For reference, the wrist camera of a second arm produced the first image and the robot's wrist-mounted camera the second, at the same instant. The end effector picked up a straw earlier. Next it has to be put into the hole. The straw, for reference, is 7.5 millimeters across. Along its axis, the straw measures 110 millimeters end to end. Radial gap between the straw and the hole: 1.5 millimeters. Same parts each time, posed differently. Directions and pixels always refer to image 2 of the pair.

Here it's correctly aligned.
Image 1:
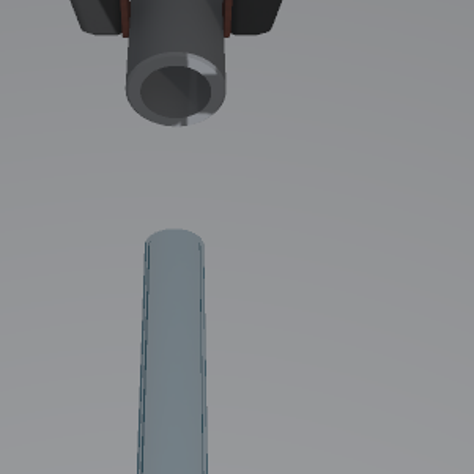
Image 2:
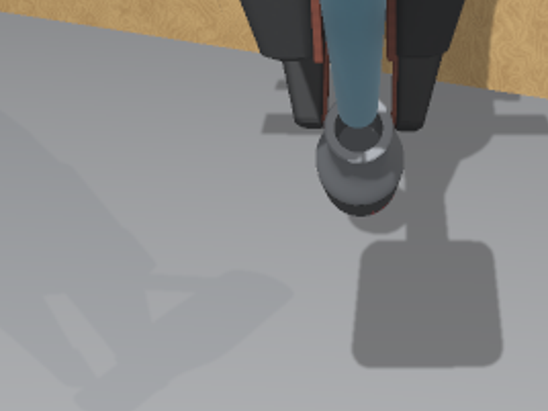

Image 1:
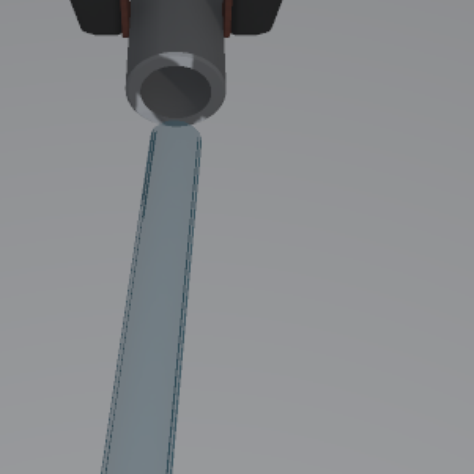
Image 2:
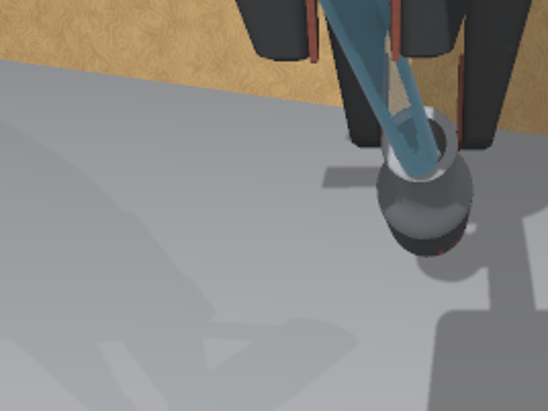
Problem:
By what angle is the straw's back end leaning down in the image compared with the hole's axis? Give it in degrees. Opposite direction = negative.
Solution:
-4

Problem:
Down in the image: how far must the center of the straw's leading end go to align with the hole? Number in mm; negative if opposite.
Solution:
-3

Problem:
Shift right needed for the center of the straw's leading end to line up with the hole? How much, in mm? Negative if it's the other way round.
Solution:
0

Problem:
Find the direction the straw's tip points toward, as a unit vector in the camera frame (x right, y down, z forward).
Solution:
[0.13, 0.08, 0.99]
